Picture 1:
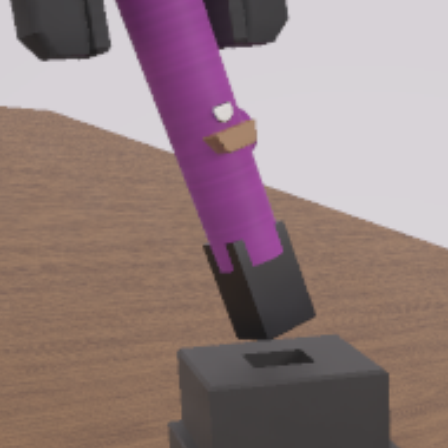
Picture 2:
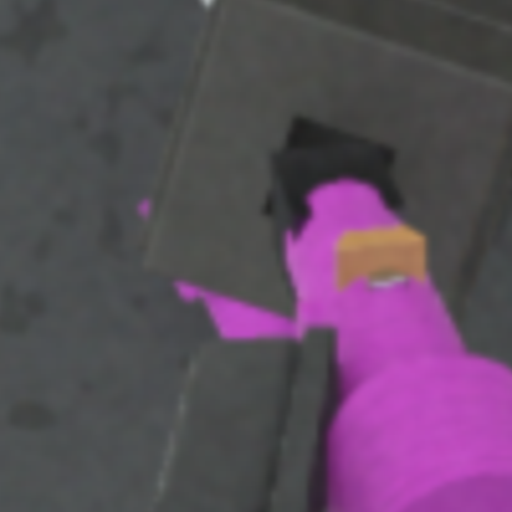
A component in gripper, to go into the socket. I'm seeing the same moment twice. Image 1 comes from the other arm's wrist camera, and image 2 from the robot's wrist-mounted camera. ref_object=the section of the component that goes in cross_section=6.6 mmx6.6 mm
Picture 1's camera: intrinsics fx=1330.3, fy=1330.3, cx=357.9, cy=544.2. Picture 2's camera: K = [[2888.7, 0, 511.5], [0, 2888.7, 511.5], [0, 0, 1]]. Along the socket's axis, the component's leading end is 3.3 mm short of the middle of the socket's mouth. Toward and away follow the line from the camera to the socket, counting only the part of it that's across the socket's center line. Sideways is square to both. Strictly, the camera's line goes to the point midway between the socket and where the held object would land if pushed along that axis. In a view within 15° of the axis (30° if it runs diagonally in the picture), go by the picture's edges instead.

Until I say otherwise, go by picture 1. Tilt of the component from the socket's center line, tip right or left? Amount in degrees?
17° right
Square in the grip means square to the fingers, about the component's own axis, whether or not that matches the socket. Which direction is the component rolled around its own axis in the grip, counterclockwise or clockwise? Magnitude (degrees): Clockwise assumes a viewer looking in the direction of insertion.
1° clockwise
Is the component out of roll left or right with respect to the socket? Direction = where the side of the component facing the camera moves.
Right
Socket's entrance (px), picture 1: [278, 358]
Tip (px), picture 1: [276, 328]
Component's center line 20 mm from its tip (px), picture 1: [211, 147]
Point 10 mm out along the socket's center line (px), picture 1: [273, 266]
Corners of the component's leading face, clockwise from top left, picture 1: [237, 340], [284, 316], [316, 317], [269, 341]
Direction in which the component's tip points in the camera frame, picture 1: [0.31, 0.87, 0.38]
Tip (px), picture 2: [324, 194]
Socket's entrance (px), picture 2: [329, 181]
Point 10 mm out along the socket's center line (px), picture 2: [311, 224]
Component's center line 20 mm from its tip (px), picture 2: [379, 331]
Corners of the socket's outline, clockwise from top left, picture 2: [294, 114], [397, 149], [364, 248], [262, 213]
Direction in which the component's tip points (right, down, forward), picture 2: [-0.21, -0.47, 0.86]
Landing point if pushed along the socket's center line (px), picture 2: [329, 181]
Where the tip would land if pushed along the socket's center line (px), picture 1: [278, 358]
